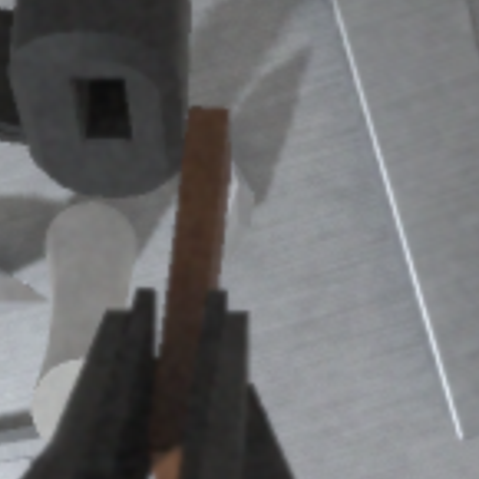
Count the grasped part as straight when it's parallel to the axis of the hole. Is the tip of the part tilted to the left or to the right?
The tip is tilted to the right.
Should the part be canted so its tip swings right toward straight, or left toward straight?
Left
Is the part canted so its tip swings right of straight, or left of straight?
Right
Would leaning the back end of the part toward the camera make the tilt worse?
Yes
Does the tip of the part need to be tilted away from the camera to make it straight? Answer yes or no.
no
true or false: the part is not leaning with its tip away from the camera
false
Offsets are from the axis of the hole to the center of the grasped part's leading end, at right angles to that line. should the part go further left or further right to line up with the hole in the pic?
further left
